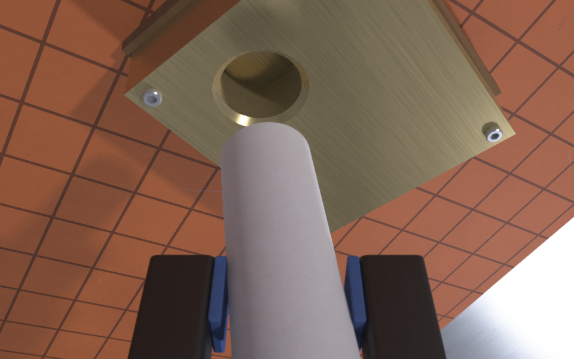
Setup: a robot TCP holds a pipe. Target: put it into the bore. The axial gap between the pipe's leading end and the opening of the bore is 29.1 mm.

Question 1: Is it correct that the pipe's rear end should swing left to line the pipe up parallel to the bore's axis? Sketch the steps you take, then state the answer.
Tip at (265, 158)
50 mm back along its center line: (292, 337)
If it were straight, that would be at (280, 347)
The difference has a component of 12.4 px right
At about 5.49 px/mm, that's 12.4 / 5.49 = 2.3 mm
Its rear end leans asin(2.3 / 50) = 3° that way, so its tip points left
Answer: yes
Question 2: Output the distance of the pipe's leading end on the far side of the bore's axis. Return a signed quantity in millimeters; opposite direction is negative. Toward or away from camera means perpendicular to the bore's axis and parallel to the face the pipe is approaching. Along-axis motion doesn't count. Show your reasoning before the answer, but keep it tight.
Tip at (265, 158), bore at (261, 90)
Gap along the axis ≈ 29.1 mm
Pushed straight in, it lands at (259, 86)
Its miss has a component of 4.0 px closer to the camera
Scale that way ≈ 2.87 px/mm
Offset = 4.0 / 2.87 = 1.4 mm
Answer: -1.4
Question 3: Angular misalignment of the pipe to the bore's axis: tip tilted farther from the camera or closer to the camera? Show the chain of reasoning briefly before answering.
If it were straight, the pipe would be seen about 44° from end-on
It's seen about 40° from end-on
Its rear end leans 44 - 40 = 4° closer to the camera, so its tip points farther from the camera
Answer: farther
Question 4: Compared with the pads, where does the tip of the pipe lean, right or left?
left
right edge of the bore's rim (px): (302, 87)
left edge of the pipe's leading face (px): (220, 163)
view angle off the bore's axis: 37 deg
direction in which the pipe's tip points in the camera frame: [-0.12, -0.67, 0.73]
